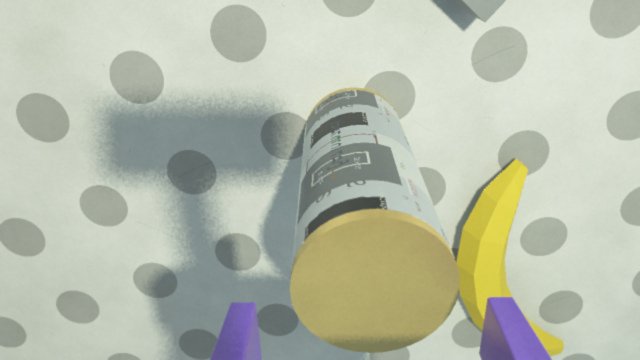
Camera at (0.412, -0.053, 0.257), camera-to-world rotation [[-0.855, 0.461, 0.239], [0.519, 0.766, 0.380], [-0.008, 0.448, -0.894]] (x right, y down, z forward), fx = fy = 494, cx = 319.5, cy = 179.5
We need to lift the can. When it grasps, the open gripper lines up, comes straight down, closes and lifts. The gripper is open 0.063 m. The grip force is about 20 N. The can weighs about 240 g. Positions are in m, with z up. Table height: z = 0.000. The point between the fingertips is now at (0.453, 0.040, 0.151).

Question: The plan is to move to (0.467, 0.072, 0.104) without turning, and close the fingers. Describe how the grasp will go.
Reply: A finger catches its edge, and pushes it aside.

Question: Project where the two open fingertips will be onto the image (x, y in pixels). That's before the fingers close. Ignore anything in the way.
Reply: (287, 313) and (446, 310)

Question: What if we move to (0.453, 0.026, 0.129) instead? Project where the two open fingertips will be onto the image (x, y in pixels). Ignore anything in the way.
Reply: (243, 252) and (445, 247)

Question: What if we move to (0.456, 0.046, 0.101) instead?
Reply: (277, 251) and (444, 247)

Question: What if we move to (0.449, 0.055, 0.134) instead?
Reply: (301, 320) and (498, 316)

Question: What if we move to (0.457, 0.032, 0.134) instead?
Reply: (239, 280) and (443, 276)
